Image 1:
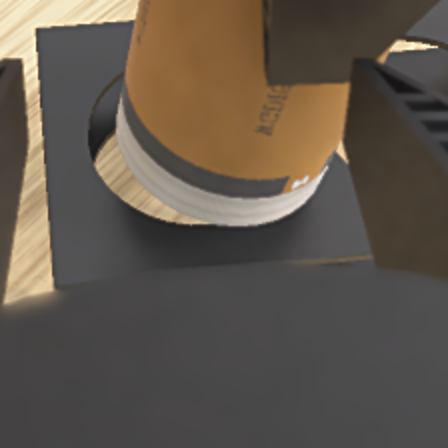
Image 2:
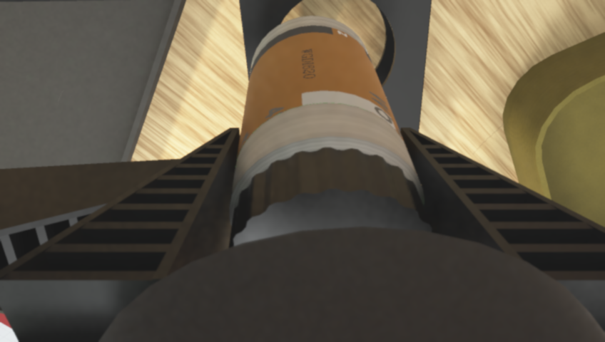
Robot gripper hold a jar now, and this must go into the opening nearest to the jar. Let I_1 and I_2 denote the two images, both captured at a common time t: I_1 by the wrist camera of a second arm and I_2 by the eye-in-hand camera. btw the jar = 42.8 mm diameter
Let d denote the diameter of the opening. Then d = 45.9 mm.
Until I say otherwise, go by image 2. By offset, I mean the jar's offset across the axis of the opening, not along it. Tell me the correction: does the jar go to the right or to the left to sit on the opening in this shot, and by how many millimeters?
To the right, 9.5 millimeters

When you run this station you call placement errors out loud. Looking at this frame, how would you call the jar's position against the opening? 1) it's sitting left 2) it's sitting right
1

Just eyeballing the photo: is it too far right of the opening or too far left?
It's too far left.

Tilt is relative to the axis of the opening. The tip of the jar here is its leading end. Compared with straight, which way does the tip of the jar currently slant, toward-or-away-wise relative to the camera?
Toward the camera

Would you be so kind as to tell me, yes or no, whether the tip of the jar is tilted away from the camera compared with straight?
No

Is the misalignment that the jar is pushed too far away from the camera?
Yes
